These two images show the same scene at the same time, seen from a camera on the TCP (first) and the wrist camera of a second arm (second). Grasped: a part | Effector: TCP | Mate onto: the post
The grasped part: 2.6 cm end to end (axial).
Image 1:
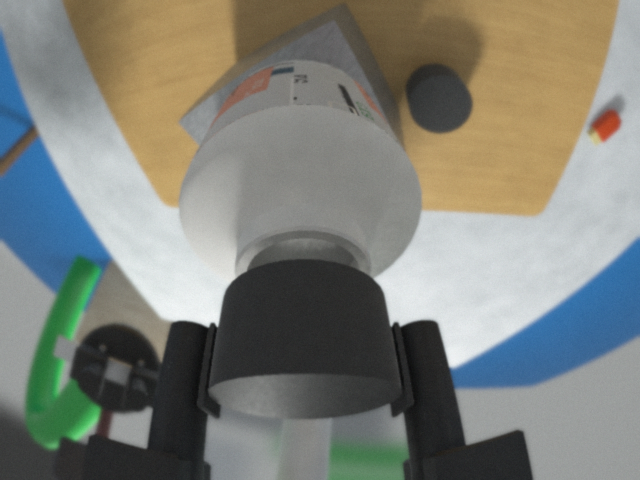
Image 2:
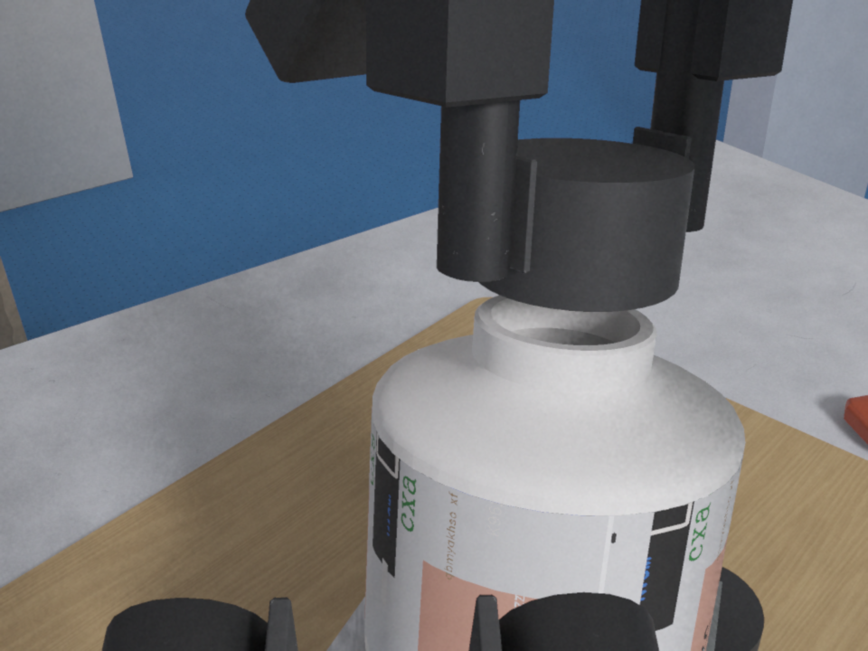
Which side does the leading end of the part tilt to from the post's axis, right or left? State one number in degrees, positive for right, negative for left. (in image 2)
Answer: 1

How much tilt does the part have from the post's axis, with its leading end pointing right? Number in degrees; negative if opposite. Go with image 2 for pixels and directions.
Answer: 1

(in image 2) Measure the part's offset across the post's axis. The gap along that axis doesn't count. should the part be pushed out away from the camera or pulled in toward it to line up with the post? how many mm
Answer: pushed out away from the camera, 1.0 mm

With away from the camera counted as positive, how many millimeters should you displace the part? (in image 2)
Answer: 1.0 mm

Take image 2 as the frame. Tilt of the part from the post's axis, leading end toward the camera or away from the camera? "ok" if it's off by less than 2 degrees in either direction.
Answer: ok

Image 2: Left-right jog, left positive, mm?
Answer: 0.9 mm

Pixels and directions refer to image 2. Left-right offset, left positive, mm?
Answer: -0.9 mm

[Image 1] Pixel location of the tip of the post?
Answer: (303, 278)

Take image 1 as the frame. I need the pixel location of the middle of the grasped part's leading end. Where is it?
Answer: (304, 311)

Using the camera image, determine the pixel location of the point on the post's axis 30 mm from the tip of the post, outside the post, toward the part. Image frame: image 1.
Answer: (308, 375)

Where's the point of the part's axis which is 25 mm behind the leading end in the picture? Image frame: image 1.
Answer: (305, 398)

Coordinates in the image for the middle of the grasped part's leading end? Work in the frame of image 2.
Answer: (574, 275)

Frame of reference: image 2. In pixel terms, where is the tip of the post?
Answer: (565, 317)

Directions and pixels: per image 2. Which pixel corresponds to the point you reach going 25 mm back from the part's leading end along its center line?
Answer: (583, 164)

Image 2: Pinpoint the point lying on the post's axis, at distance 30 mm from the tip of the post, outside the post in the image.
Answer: (579, 187)

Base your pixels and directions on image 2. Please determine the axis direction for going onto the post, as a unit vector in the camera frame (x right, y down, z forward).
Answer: [-0.05, 0.93, 0.35]

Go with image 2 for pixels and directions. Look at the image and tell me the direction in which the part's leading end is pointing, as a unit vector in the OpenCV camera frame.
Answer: [-0.03, 0.93, 0.37]

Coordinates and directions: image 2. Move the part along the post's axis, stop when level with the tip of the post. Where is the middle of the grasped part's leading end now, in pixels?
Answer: (569, 319)

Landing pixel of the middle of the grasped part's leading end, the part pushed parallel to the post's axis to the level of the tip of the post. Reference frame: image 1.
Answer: (302, 281)
